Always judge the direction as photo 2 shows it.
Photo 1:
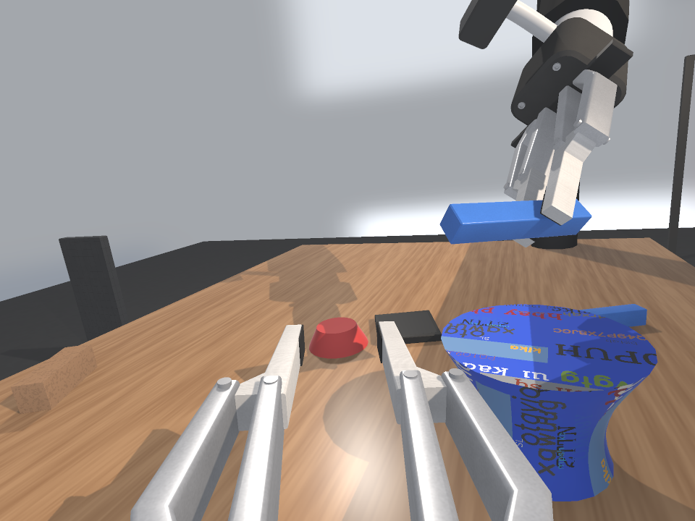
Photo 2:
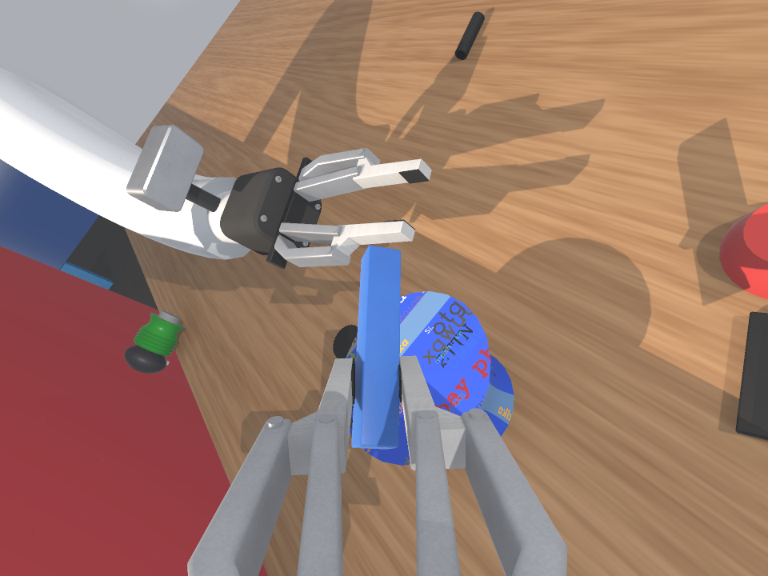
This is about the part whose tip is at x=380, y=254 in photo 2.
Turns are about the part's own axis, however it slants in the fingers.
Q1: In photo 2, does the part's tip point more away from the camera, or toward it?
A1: away
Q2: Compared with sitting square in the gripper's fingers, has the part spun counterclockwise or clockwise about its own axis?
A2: clockwise
